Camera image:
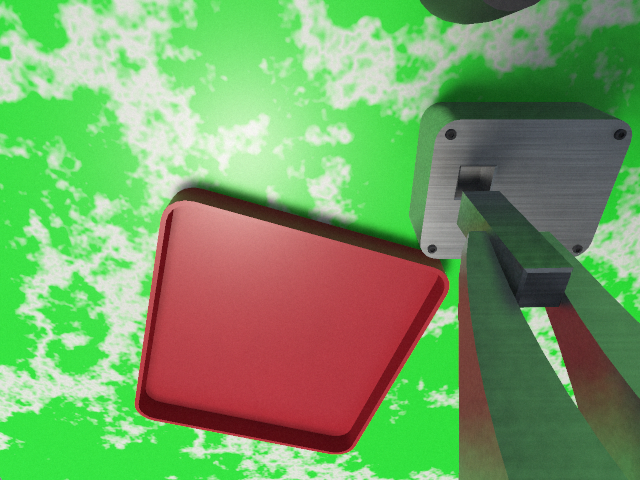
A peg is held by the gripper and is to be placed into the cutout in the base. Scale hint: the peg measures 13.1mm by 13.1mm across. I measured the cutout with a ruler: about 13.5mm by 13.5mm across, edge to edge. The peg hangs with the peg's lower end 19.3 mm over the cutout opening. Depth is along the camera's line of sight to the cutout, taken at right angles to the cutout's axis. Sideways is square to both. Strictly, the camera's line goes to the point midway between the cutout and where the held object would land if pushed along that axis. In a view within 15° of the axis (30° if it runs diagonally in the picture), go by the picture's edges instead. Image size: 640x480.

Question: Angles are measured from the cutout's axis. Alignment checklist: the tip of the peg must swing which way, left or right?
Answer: right

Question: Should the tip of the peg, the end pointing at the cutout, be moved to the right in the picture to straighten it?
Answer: Yes

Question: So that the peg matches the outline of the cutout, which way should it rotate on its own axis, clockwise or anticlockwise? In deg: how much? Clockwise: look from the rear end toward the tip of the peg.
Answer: 0 degrees

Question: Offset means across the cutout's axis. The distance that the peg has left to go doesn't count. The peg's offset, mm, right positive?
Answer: -4.8 mm

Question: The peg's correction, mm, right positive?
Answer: 4.8 mm
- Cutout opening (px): (475, 182)
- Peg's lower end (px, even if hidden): (476, 206)
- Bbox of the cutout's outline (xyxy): [455, 167, 495, 198]
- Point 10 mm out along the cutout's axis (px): (483, 193)
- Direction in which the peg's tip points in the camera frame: [-0.04, -0.51, 0.86]
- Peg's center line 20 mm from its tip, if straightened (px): (496, 234)
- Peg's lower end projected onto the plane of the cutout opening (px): (461, 185)
